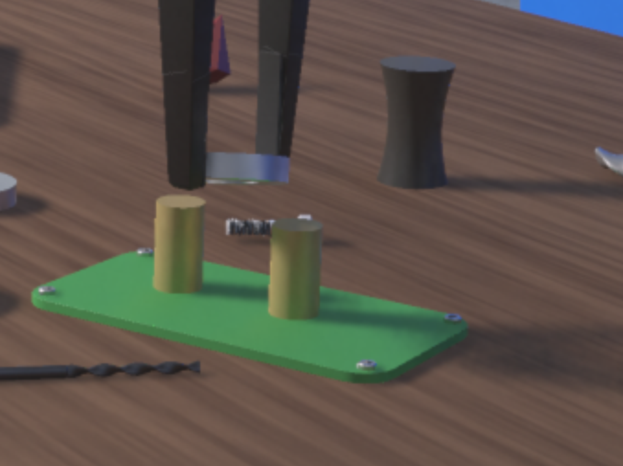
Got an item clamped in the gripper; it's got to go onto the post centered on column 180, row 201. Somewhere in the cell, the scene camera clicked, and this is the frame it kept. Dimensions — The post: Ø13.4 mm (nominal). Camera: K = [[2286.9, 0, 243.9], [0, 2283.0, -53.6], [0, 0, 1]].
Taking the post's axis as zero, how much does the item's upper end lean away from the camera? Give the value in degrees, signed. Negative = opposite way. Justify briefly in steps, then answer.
If it were straight, the item would be seen about 76° from end-on
It's seen about 93° from end-on
Its upper end leans 93 - 76 = 17° further from the camera, so its lower end points nearer to the camera
Final answer: 17
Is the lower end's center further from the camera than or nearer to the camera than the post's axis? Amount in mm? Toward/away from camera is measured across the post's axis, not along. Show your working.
Lower end at (229, 182), post at (180, 201)
Gap along the axis ≈ 11.6 mm
Pushed straight on, it lands at (227, 225)
Its miss has a component of 22.2 px nearer to the camera
Scale that way ≈ 0.99 px/mm
Offset = 22.2 / 0.99 = 22.4 mm
Final answer: Nearer, 22.4 mm
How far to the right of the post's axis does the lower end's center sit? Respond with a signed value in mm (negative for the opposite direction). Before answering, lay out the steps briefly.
Lower end at (229, 182), post at (180, 201)
Gap along the axis ≈ 11.6 mm
Pushed straight on, it lands at (227, 225)
Its miss has a component of 47.5 px to the right
Scale that way ≈ 3.75 px/mm
Offset = 47.5 / 3.75 = 12.7 mm
Final answer: 12.7
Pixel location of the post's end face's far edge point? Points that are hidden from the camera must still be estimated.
(181, 195)
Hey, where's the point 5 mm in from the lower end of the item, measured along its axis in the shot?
(229, 162)
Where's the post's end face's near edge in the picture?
(180, 207)
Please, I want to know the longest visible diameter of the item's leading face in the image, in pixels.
118 px
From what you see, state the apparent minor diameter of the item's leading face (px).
6 px
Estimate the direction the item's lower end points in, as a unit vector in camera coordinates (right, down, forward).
[-0.04, 0.99, -0.15]
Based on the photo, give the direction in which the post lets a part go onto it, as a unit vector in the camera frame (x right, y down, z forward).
[-0.04, 0.99, 0.15]
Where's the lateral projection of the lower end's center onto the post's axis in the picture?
(182, 159)
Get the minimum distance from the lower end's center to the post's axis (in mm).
25.7 mm
